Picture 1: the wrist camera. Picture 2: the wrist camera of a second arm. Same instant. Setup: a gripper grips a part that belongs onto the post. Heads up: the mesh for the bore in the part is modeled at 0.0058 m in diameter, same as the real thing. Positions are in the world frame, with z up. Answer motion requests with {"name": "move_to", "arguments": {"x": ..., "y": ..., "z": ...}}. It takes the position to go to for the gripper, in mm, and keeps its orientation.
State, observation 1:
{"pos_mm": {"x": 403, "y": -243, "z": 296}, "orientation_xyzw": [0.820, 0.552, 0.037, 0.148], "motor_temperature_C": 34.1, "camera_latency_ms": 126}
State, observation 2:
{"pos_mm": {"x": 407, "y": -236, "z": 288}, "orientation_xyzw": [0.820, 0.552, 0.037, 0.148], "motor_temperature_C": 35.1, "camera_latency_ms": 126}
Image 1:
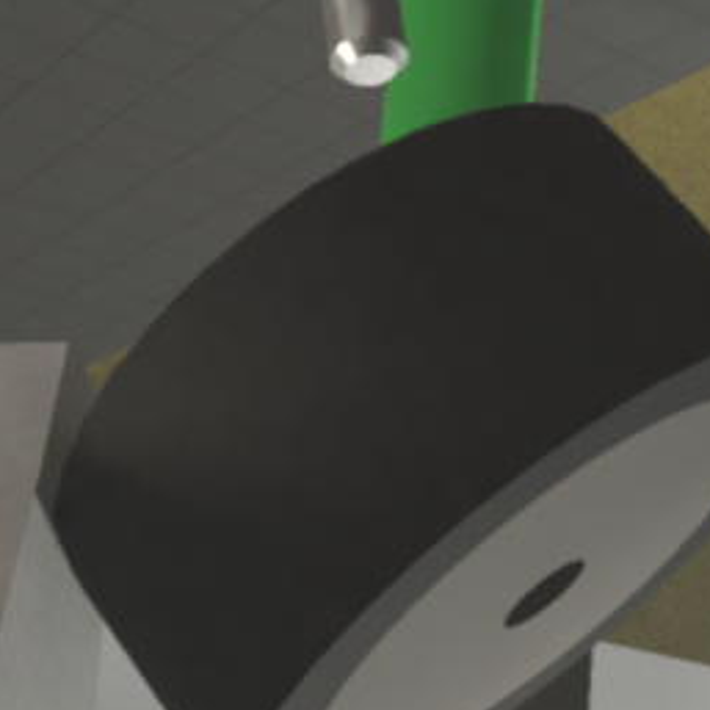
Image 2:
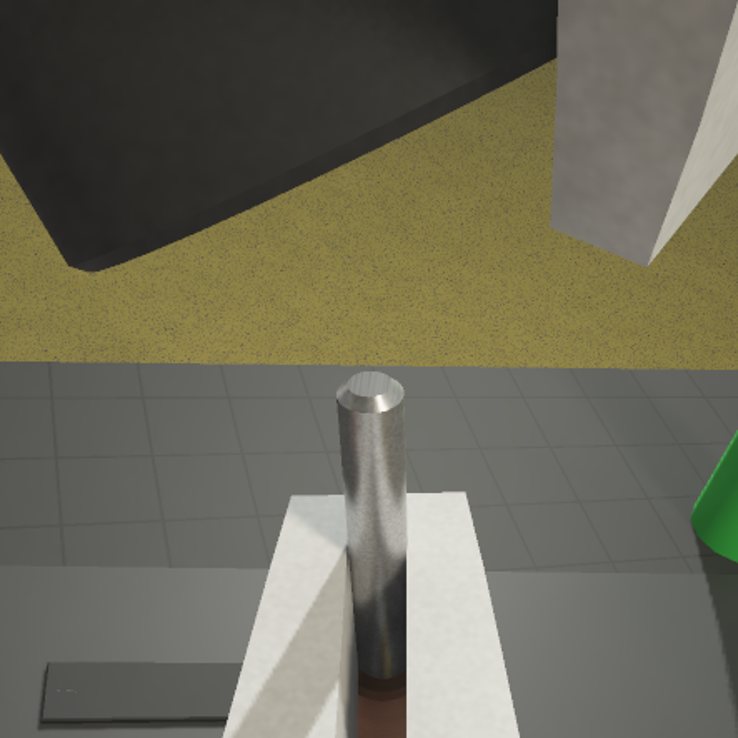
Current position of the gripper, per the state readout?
{"x": 407, "y": -236, "z": 288}

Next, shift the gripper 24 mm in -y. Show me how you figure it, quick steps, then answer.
Now at {"x": 407, "y": -236, "z": 288}
Move by {"x": 0, "y": -24, "z": 0}
x: 407 + 0 = 407
y: -236 - 24 = -260
z: 288 + 0 = 288
Answer: {"name": "move_to", "arguments": {"x": 407, "y": -260, "z": 288}}

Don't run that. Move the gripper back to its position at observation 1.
{"name": "move_to", "arguments": {"x": 403, "y": -243, "z": 296}}
